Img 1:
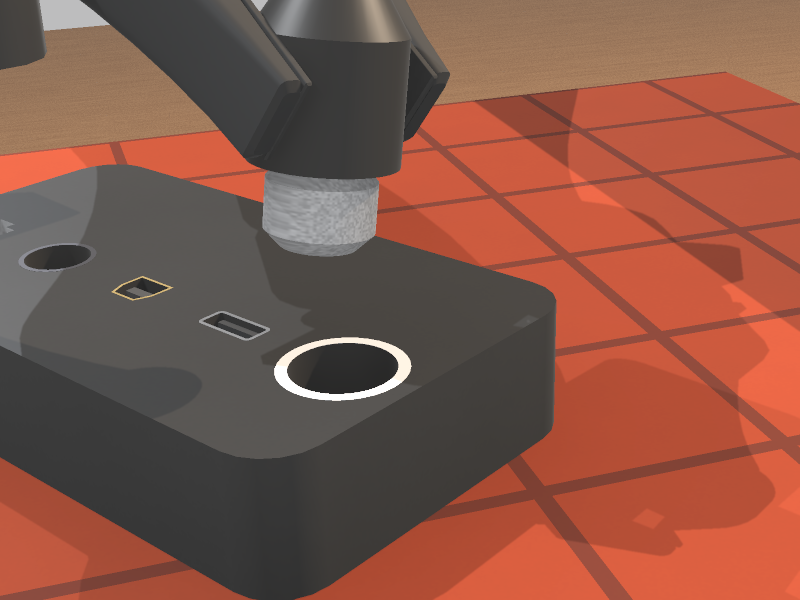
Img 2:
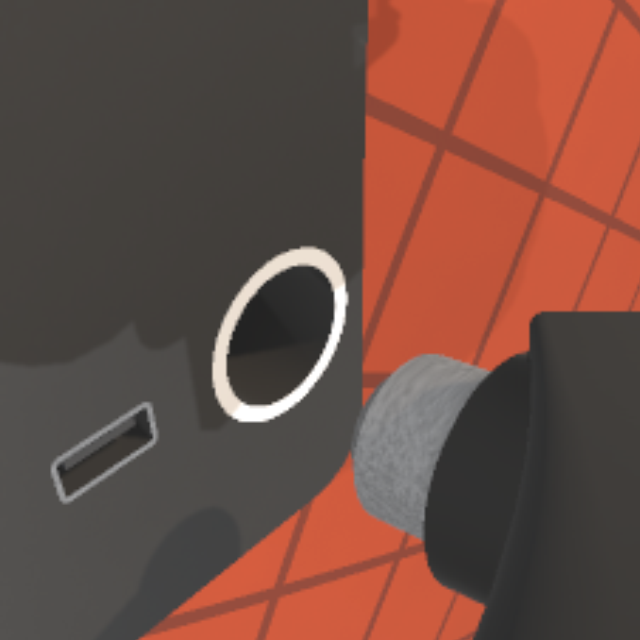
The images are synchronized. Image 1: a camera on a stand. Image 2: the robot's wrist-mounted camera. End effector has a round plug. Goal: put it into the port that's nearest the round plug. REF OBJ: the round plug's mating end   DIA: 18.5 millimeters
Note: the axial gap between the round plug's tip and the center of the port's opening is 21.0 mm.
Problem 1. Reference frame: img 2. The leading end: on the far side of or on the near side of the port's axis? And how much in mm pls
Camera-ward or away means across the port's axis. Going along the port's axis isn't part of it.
3 mm to the near side
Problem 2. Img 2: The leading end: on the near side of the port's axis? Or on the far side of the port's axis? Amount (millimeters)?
3 mm to the near side
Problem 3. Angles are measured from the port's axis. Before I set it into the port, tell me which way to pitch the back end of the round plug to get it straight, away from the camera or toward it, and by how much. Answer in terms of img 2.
Away from the camera by 6°
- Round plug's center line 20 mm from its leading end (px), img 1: (325, 124)
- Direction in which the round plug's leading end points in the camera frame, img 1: [-0.08, 0.95, 0.30]
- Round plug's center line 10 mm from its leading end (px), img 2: (468, 460)
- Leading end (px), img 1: (318, 245)
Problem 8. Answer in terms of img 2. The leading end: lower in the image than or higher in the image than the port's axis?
Lower
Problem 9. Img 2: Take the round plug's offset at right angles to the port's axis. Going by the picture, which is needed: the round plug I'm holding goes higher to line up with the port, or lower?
higher
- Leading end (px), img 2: (391, 429)
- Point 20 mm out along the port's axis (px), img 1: (336, 257)
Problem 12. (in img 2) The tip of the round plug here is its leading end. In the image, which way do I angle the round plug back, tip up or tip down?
Tip up
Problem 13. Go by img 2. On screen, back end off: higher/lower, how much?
Higher, 6°
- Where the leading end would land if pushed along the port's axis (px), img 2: (256, 351)
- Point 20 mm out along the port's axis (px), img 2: (410, 407)
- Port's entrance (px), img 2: (283, 337)
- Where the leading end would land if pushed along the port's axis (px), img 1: (325, 359)
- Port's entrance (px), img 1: (342, 367)
